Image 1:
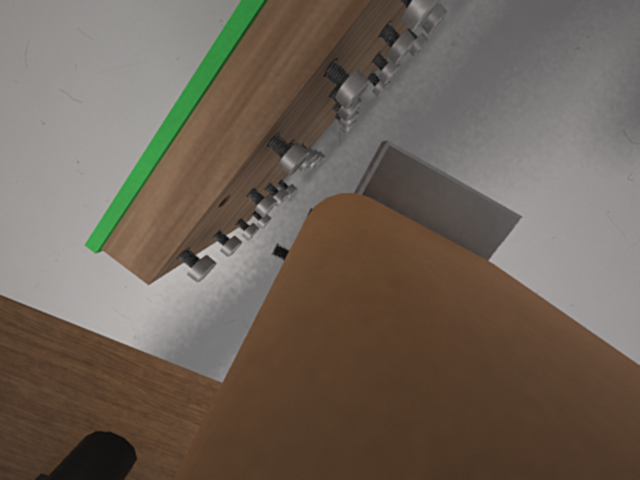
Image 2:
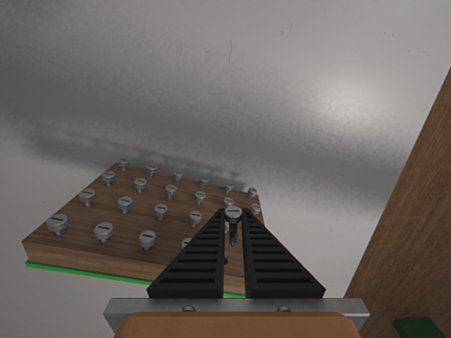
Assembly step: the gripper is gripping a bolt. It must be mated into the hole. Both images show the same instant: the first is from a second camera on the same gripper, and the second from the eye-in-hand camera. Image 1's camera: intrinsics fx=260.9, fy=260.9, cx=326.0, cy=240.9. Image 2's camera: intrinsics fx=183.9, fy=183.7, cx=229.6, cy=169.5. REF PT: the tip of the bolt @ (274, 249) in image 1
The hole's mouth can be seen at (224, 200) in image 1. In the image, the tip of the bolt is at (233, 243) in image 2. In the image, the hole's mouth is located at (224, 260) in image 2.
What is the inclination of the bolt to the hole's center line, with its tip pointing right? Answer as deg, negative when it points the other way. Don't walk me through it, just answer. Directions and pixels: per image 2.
15
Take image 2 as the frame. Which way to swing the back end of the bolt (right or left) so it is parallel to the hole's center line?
Right
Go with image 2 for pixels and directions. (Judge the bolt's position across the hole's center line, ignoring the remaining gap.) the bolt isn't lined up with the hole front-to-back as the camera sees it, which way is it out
forward, toward the camera
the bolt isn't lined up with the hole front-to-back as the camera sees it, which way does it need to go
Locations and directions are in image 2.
back, away from the camera
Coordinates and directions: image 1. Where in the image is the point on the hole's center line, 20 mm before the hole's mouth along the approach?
(263, 234)
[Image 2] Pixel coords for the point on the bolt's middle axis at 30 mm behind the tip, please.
(233, 211)
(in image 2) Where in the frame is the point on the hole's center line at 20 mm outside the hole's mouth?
(230, 245)
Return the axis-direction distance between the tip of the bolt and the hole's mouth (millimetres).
27 mm
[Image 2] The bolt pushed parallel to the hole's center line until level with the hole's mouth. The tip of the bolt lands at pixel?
(223, 265)
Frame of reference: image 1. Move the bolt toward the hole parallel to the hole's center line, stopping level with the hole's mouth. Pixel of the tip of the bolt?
(220, 202)
